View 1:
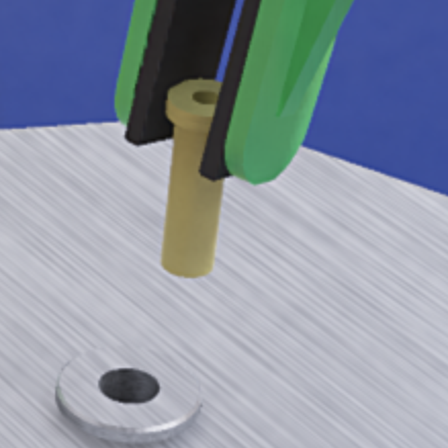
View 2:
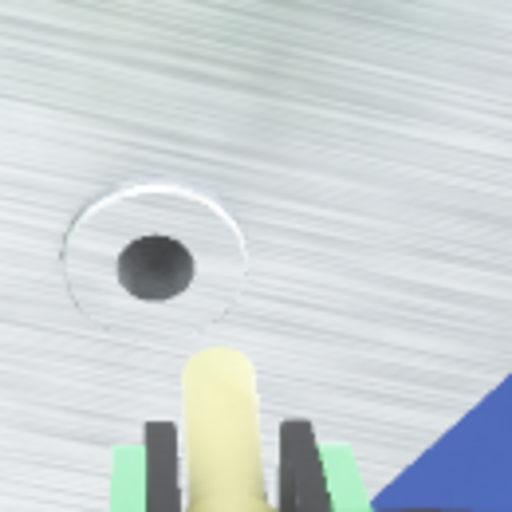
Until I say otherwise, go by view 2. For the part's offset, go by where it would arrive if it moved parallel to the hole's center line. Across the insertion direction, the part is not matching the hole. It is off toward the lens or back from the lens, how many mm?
Toward the lens, 1.5 mm.
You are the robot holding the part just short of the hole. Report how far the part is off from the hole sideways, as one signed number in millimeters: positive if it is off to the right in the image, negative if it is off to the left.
+5.1 mm
